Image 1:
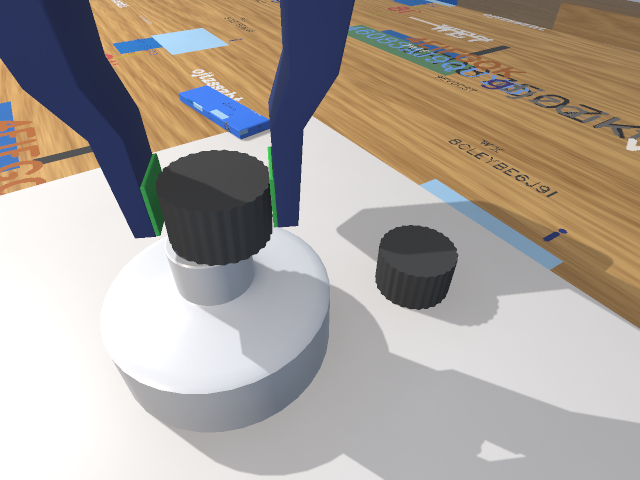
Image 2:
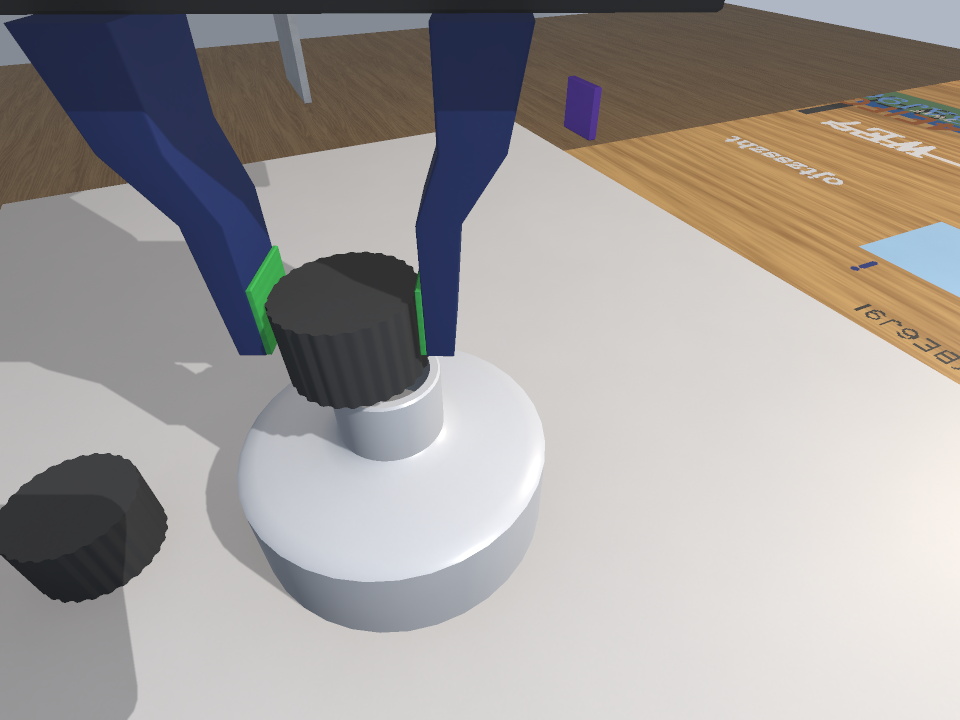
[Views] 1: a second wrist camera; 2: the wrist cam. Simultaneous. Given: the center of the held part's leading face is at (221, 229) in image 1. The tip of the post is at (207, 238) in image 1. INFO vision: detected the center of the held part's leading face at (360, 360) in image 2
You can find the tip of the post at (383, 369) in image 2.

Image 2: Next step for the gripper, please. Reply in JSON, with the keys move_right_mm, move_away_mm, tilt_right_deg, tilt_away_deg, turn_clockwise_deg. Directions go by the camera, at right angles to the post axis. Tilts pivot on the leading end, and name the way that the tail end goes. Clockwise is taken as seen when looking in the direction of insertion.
{"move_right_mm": 4.5, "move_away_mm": -1.3, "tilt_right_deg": 2, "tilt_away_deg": -1, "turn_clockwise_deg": 0}
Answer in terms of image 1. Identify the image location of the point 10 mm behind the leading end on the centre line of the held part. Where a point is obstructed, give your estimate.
(218, 202)
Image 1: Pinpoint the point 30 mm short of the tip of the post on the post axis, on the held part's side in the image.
(186, 147)
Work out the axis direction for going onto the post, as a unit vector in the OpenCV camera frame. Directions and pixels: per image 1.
[0.00, 0.76, 0.65]
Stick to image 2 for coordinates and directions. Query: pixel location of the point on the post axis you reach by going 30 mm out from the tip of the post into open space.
(364, 248)
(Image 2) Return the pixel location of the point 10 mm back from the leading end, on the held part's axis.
(351, 322)
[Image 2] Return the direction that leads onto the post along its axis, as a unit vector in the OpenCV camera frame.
[0.00, 0.76, 0.65]
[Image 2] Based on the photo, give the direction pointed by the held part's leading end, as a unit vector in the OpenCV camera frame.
[0.05, 0.76, 0.64]
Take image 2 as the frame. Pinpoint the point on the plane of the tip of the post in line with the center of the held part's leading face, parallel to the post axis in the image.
(362, 369)
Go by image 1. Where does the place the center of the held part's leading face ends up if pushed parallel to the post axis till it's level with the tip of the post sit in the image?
(223, 236)
